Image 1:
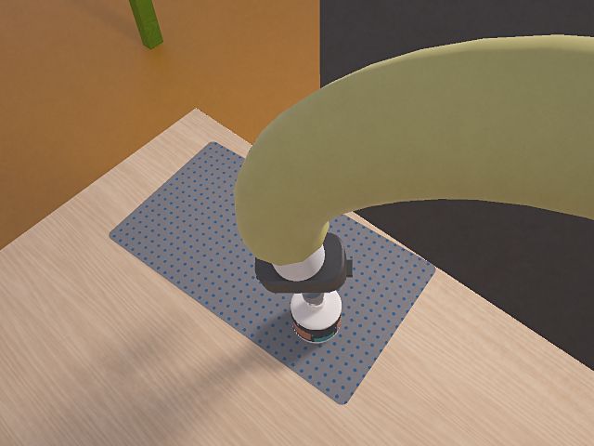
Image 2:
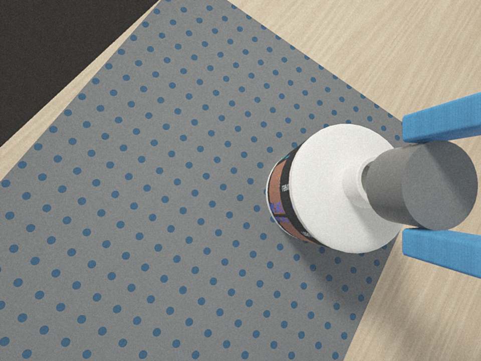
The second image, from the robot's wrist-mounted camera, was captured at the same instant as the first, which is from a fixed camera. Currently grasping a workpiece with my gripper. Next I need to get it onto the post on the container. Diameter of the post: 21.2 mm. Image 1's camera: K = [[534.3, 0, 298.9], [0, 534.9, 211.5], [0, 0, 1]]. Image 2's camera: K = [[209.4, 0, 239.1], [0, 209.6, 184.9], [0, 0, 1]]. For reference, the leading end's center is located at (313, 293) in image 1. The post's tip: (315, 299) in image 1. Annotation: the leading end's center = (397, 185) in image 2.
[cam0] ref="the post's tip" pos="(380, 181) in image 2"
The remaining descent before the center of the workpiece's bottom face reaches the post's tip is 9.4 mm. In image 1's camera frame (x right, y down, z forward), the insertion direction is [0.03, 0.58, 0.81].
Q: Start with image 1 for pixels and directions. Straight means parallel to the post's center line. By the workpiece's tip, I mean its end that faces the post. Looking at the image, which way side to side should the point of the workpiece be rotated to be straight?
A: Left
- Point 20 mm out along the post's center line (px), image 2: (433, 171)
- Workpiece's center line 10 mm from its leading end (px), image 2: (427, 185)
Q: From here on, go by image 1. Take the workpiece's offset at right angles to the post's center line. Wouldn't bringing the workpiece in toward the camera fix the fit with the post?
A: Yes
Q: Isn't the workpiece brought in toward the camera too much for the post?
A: No
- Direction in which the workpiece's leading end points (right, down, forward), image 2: [-0.15, 0.00, 0.99]
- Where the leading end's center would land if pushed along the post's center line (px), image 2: (376, 188)
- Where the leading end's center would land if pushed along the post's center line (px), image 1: (313, 297)
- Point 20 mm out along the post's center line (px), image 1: (315, 291)
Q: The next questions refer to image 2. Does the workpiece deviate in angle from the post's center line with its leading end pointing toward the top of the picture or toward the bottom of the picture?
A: Up
